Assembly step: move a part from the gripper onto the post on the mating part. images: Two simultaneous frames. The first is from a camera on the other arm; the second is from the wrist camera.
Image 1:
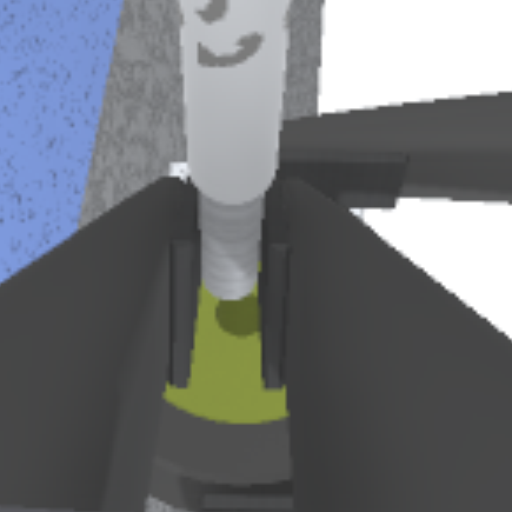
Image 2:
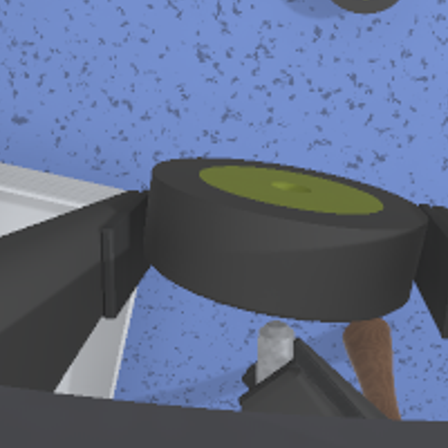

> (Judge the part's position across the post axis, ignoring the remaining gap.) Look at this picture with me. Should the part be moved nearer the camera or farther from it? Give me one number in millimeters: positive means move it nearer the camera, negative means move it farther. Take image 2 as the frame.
-2 mm
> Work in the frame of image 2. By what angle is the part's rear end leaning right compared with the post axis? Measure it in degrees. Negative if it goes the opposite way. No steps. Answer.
+8
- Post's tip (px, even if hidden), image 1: (229, 279)
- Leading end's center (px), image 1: (241, 313)
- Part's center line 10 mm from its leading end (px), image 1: (238, 349)
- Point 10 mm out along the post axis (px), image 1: (228, 311)
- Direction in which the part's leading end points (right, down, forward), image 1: [-0.09, -0.56, -0.83]
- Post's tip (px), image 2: (276, 324)
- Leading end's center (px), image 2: (277, 267)
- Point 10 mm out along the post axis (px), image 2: (279, 273)
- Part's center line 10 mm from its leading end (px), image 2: (287, 212)
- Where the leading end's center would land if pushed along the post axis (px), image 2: (274, 328)
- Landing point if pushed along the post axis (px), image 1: (243, 277)
